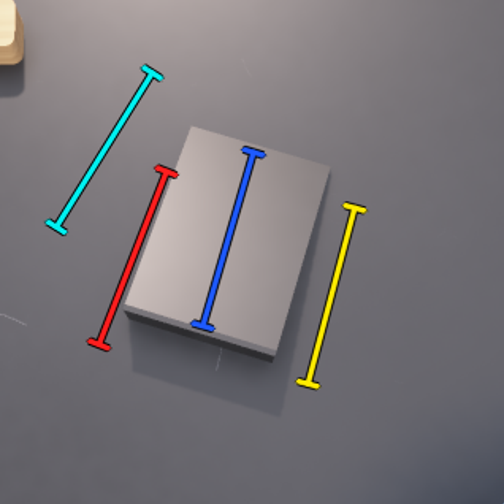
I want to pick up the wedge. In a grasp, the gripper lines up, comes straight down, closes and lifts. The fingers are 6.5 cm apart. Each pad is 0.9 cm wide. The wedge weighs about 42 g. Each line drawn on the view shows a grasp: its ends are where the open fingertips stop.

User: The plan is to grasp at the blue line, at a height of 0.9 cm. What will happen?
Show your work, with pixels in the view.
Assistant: Open fingertips: [202, 326] and [253, 152]
Way in: a finger hits the wedge at [212, 331].
Answer: A finger hits the wedge on the way in.
